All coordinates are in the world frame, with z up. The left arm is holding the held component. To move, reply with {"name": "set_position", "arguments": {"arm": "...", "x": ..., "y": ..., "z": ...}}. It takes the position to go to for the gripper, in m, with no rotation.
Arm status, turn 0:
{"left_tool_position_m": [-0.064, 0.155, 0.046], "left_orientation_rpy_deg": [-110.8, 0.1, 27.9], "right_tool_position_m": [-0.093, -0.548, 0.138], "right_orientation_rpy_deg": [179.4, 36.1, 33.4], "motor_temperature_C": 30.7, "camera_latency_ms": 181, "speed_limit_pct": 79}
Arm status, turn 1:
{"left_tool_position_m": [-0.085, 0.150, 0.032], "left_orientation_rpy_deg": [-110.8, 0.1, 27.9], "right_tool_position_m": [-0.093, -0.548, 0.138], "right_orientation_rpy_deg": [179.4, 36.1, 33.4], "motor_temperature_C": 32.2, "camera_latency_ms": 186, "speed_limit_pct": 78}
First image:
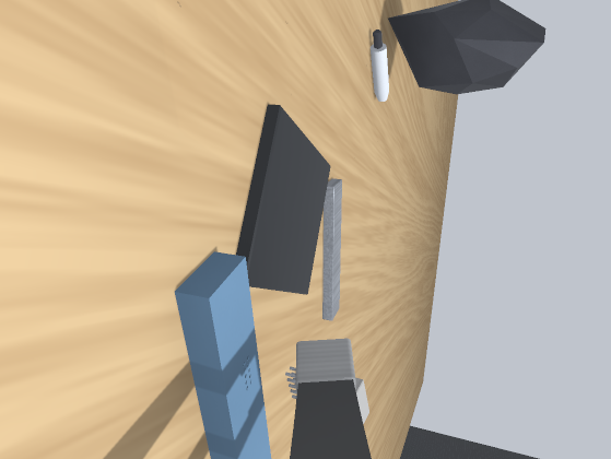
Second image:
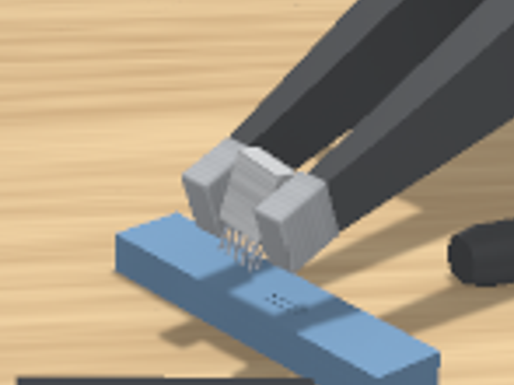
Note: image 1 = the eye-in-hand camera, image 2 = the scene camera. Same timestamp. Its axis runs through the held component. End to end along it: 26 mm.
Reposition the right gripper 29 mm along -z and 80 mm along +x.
{"name": "set_position", "arguments": {"arm": "right", "x": -0.013, "y": -0.548, "z": 0.109}}

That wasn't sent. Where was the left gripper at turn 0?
[-0.064, 0.155, 0.046]
